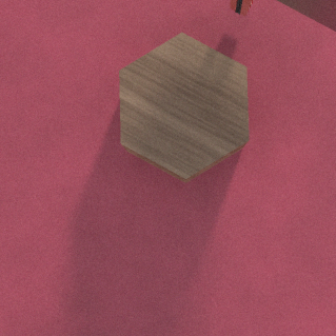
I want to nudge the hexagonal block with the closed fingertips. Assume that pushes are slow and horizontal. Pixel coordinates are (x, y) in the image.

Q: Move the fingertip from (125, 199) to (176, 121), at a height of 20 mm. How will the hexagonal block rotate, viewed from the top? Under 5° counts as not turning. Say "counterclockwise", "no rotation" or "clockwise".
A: no rotation
